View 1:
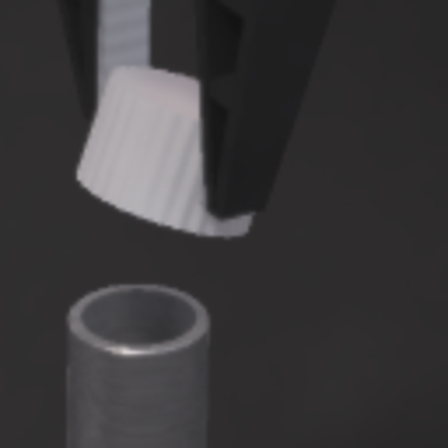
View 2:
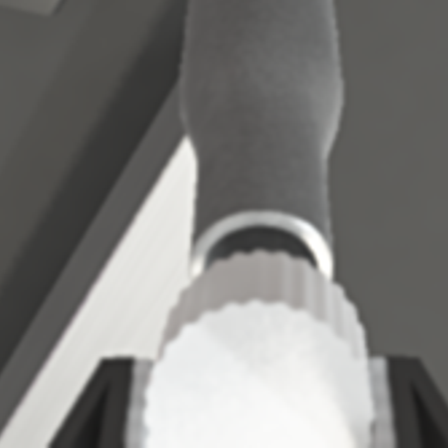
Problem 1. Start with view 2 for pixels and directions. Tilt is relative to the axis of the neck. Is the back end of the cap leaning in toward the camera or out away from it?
toward

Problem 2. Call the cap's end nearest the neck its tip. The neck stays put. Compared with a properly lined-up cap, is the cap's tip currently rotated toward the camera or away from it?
The tip is rotated 22° away from the camera.

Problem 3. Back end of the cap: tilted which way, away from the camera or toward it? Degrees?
Toward the camera, 22°

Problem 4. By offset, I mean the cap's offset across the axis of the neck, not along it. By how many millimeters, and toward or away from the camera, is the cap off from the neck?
3 mm toward the camera.
